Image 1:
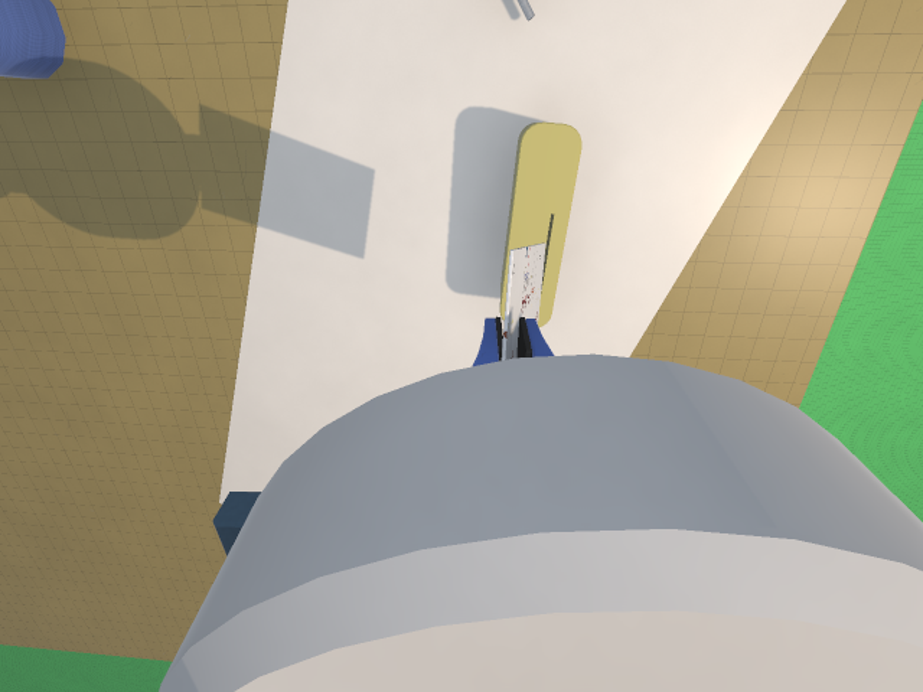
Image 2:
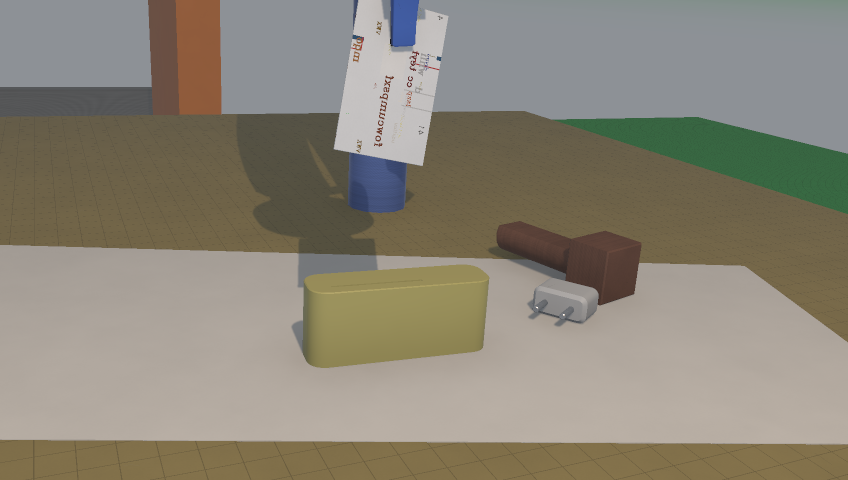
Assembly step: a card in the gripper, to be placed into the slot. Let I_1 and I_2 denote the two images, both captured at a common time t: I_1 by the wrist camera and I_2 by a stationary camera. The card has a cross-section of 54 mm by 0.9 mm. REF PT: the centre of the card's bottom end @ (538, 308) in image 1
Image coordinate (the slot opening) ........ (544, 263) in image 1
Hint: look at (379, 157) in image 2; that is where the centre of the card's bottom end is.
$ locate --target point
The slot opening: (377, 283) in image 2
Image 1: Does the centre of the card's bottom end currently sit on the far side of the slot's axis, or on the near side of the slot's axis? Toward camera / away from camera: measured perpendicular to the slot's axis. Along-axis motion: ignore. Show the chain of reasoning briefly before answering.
Image 1: tip at (538, 308), slot at (544, 263)
Image 2: tip at (379, 157), slot at (377, 283)
Let g be the gap along the axis, d the offset away from image 1's camera, and s the offset to the right in image 1
s ≈ -7.6 mm
In image 1 it looks 17.1 mm out along the axis: 0.29 g + 0.96 d + 0.05 s = 17.1
In image 2 it looks 69.8 mm out along the axis: 0.93 g - 0.23 d - 0.28 s = 69.8
Solving: g = 71.9 mm, d = -3.5 mm
Answer: Near side

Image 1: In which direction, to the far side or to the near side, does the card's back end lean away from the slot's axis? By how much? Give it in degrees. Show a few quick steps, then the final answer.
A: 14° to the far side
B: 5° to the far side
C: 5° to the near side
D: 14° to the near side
Tip at (538, 308)
50 mm back along its center line: (522, 333)
If it were straight, that would be at (548, 366)
The difference has a component of 34.9 px to the near side
At about 2.81 px/mm, that's 34.9 / 2.81 = 12.4 mm
Its back end leans asin(12.4 / 50) = 14° that way, so its tip points to the far side
Answer: D

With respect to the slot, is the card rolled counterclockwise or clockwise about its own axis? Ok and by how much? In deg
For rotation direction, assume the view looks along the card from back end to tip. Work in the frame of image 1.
3° counterclockwise
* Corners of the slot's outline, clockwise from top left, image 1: (550, 214), (554, 215), (538, 308), (535, 307)
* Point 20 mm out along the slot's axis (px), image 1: (547, 274)
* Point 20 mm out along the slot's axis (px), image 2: (379, 250)
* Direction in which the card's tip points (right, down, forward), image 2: [-0.17, 0.98, 0.06]
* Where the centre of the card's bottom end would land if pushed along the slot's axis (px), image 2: (373, 278)
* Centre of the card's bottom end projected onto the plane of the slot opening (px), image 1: (529, 261)
